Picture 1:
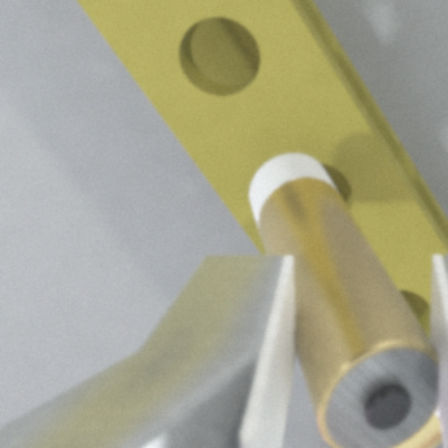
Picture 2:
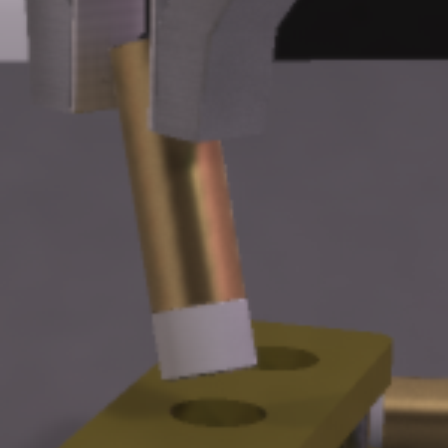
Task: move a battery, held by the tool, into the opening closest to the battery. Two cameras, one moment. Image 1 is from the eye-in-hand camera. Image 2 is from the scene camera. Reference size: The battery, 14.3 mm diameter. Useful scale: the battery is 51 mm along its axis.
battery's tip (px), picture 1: x=289, y=189
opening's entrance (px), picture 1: x=315, y=197
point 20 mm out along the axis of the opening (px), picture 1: x=305, y=252
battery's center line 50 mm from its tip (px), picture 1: x=385, y=402
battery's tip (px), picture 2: x=210, y=374
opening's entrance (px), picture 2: x=217, y=412
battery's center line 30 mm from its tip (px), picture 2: x=177, y=174
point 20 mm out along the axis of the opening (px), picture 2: x=221, y=284
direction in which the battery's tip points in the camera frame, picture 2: [0.16, 0.99, -0.02]
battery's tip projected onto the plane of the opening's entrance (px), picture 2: x=208, y=425
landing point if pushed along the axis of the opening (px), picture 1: x=294, y=171

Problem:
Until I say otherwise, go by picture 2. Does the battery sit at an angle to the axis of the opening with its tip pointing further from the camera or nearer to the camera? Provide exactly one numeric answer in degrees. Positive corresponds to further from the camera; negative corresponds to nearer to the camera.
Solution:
-15

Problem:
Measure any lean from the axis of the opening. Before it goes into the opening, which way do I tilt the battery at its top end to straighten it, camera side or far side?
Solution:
Camera side

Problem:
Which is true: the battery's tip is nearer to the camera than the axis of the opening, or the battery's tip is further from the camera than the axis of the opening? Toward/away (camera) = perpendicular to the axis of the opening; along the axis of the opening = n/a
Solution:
nearer

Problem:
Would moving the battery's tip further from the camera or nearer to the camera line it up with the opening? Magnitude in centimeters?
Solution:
further, 0.66 cm

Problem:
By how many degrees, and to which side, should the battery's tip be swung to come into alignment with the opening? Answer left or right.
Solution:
11 degrees, left

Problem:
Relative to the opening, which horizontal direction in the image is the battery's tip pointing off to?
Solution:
Right
